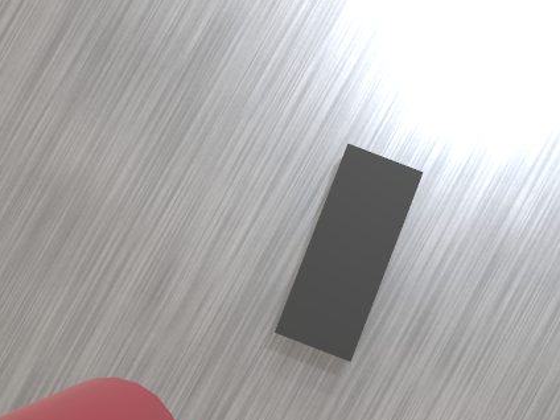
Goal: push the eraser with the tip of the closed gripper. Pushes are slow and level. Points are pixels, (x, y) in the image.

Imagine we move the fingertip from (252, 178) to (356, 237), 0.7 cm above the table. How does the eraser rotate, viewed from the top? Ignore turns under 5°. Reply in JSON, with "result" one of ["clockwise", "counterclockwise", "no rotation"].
{"result": "clockwise"}

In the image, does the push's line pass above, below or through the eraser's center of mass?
Above it
